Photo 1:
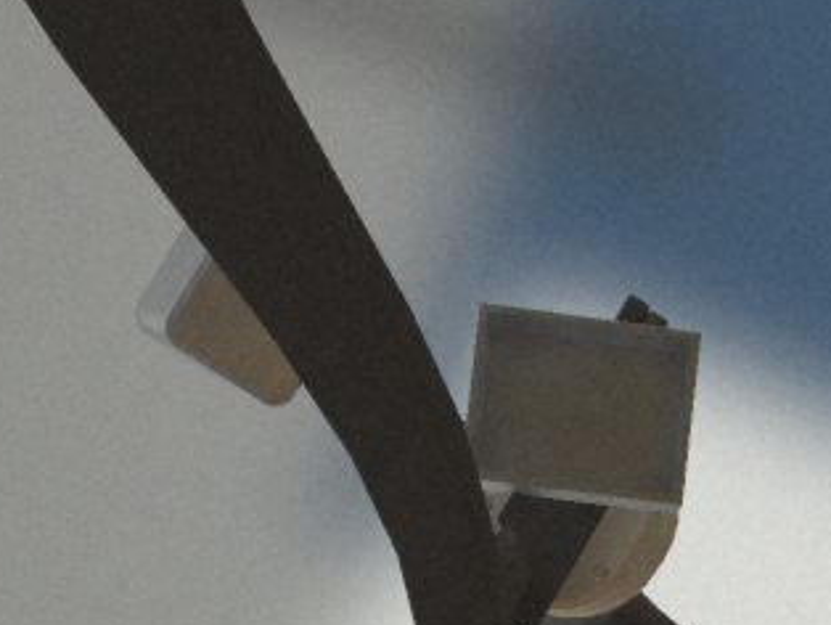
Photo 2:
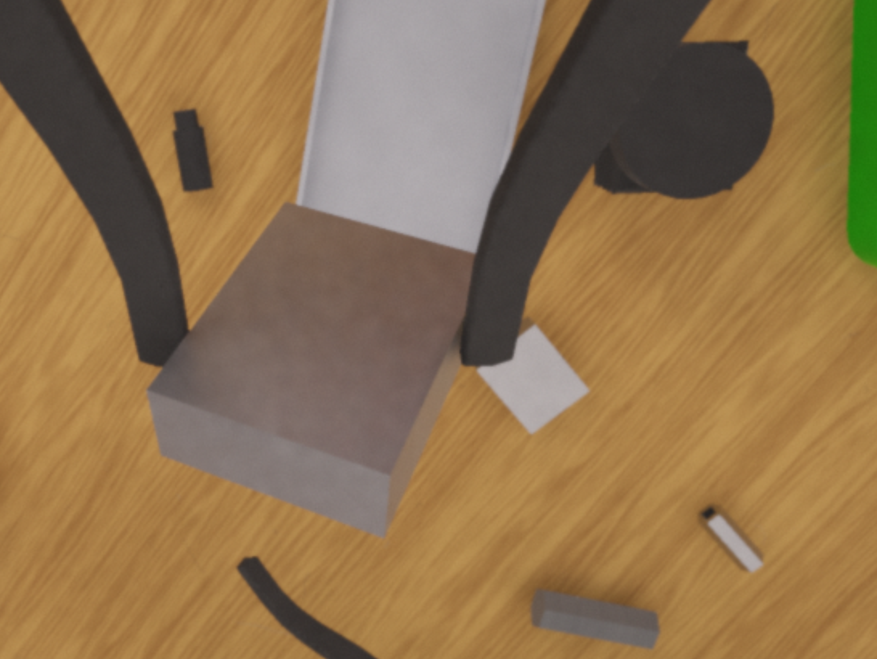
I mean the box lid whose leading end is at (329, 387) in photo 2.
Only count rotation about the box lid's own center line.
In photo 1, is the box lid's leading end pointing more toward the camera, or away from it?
Toward

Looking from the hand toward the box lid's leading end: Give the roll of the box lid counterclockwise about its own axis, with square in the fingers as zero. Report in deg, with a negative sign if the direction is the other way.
-24
